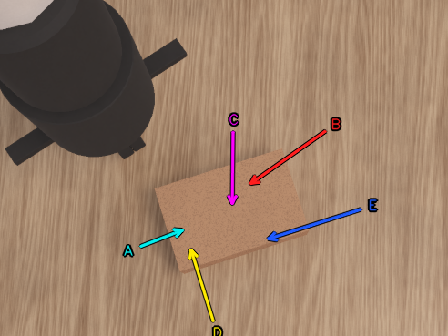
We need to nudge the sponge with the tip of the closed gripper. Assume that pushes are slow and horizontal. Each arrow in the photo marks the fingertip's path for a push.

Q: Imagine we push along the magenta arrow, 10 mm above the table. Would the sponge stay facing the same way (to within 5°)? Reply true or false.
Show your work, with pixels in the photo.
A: The push goes from (233, 132) to (232, 203).
In the photo, it goes mostly down.
The center of mass is at (232, 212).
The push's line passes through the center of mass.
Pushing down, through the center of mass, slides it with almost no turn.
Answer: true
